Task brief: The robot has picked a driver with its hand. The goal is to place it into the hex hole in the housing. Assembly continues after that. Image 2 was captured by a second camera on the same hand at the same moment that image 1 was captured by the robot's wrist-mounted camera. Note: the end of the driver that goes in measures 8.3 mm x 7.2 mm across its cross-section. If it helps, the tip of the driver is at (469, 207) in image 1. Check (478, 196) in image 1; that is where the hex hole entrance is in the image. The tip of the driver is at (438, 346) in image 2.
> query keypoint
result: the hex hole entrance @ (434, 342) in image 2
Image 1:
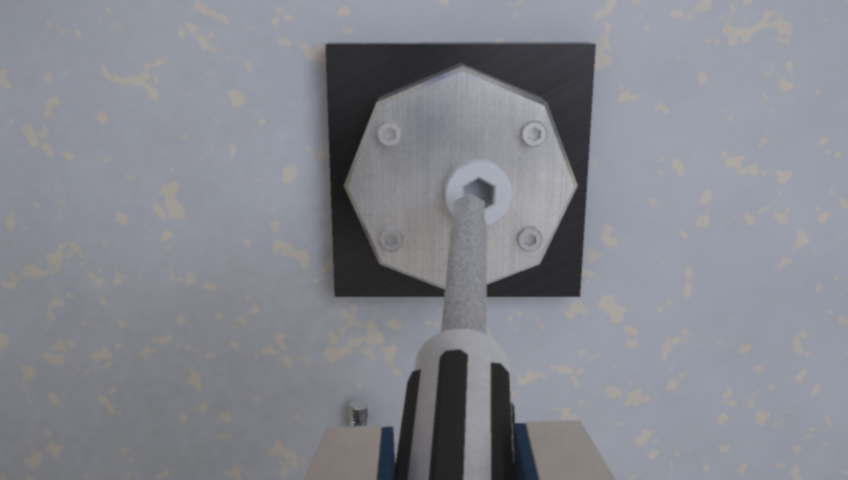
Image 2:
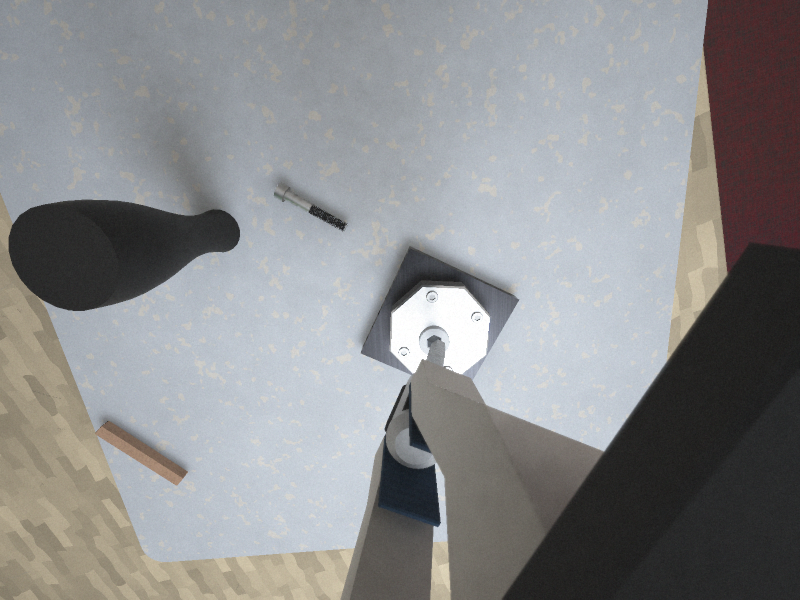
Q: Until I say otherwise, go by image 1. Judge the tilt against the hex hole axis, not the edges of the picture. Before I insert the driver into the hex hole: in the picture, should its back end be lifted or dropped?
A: Lifted

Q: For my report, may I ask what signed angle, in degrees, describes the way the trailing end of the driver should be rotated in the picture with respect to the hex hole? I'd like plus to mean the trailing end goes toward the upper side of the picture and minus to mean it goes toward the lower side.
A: +11°
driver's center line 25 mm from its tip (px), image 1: (467, 257)
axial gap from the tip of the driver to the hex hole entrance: 12.4 mm

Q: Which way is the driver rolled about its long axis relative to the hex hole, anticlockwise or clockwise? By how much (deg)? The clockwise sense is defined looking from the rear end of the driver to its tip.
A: anticlockwise, 2 degrees
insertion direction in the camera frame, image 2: [0.00, -0.29, 0.96]
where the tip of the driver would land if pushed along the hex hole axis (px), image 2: (436, 338)
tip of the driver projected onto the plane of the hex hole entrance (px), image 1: (466, 195)

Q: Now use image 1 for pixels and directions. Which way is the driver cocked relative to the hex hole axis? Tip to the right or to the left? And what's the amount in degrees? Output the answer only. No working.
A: right, 4 degrees

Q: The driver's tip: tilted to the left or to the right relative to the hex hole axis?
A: right
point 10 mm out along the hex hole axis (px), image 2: (435, 349)
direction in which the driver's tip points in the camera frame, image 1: [0.07, -0.47, 0.88]
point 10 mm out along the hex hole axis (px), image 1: (481, 205)
